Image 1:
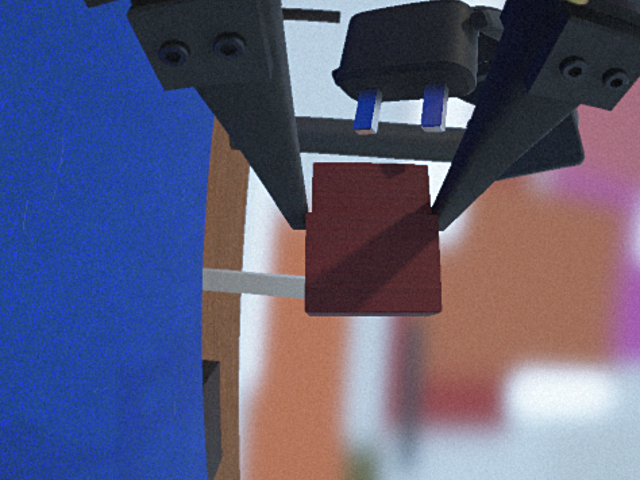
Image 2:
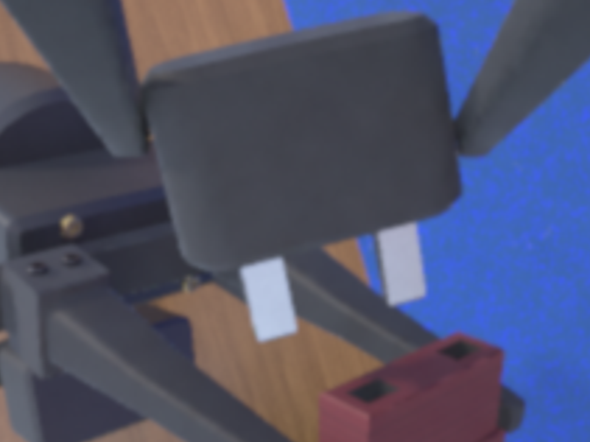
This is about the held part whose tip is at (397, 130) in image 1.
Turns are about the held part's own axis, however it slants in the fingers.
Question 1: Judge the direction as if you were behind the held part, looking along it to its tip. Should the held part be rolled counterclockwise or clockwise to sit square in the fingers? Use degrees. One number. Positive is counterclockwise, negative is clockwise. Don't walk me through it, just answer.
-9
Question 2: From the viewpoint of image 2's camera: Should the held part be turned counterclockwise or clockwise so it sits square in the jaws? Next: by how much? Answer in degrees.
Clockwise, 9°
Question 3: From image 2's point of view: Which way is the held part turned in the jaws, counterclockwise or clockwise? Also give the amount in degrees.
Counterclockwise, 9°
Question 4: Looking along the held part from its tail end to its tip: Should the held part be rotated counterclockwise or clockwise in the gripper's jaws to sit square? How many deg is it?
Clockwise, 9°
